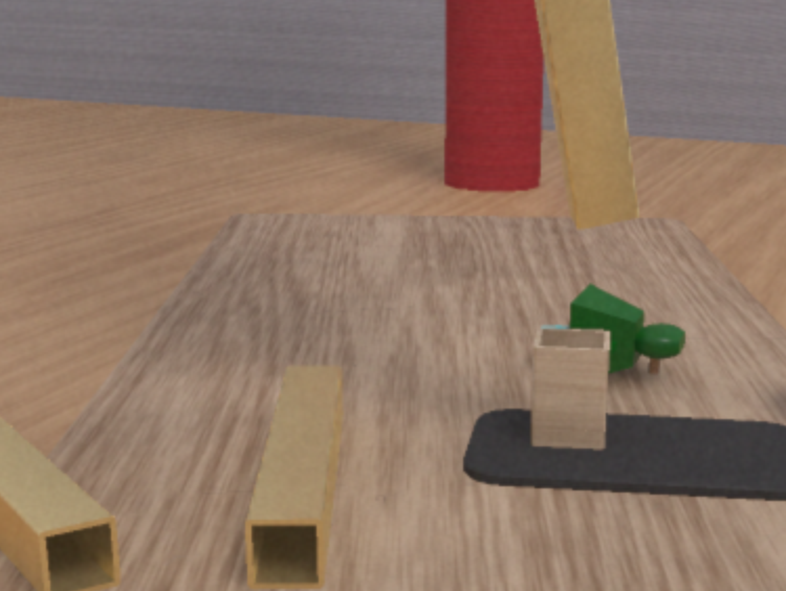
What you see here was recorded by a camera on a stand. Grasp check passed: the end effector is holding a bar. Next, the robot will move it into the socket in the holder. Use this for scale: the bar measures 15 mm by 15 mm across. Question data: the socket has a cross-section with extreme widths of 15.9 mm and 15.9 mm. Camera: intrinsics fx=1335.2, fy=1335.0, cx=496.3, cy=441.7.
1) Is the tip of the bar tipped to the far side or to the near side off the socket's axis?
far side

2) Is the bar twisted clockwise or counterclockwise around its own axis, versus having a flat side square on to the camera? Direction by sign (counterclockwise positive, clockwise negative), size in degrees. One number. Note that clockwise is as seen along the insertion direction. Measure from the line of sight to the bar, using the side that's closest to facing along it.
7

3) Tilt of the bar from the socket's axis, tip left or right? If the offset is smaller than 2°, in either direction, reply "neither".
right

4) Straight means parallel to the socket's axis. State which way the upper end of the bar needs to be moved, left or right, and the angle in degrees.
Right, 11 degrees

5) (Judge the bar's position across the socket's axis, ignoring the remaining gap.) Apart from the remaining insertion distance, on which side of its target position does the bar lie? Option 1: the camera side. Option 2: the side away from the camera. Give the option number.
1

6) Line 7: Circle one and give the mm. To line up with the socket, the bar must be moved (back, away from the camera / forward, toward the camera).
Back, away from the camera, 4.7 mm

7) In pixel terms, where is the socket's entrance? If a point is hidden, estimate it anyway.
(572, 338)

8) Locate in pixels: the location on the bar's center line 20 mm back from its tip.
(591, 132)

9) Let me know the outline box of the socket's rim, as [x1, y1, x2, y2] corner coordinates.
[538, 329, 604, 349]

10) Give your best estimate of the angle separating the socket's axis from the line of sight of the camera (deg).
75

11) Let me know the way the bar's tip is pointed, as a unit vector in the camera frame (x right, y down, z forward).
[0.18, 0.88, 0.45]

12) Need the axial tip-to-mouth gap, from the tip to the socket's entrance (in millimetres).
32.2

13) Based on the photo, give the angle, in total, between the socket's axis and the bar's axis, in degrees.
13
